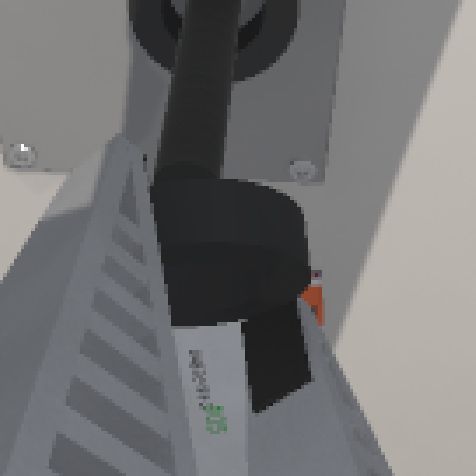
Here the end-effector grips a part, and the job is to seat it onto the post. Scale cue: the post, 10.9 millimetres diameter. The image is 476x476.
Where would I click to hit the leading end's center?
[193, 229]
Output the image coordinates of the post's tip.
[185, 189]
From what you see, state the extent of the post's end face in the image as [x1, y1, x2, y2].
[151, 161, 219, 215]
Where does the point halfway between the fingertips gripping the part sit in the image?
[197, 246]
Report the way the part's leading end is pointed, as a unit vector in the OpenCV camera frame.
[-0.07, -0.94, 0.33]
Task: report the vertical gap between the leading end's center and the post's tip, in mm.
9.0
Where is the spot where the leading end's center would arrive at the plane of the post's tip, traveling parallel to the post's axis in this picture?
[198, 191]
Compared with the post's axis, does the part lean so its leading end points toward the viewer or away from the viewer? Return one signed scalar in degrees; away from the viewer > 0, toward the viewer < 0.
-21.9
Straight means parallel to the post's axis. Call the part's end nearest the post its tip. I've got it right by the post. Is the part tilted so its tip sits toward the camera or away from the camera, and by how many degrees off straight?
Tip toward the camera, 21.9°
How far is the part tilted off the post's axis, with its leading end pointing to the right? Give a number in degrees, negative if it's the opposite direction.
-11.2
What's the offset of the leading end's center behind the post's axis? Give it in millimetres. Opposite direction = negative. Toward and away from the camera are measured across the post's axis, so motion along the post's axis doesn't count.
0.0
